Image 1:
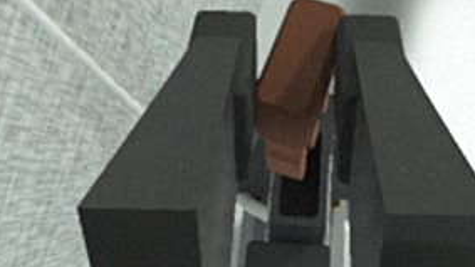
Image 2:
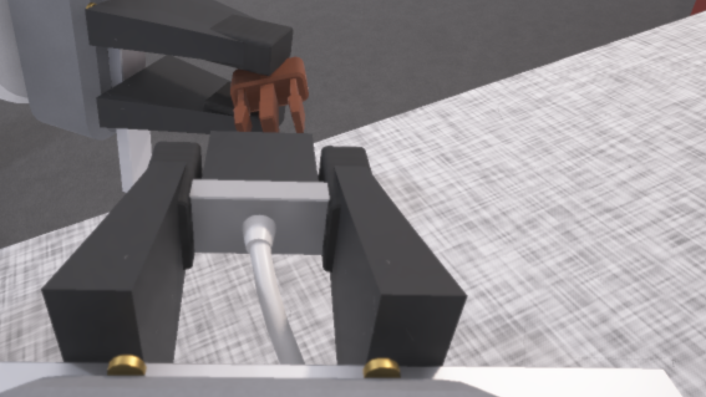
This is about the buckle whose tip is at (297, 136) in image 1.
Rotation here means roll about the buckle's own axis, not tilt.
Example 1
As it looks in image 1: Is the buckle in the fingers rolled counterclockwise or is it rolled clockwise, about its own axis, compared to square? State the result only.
Clockwise

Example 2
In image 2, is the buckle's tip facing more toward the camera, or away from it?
Toward

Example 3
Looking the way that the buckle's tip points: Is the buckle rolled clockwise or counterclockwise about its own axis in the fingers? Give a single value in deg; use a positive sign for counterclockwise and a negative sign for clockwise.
-17
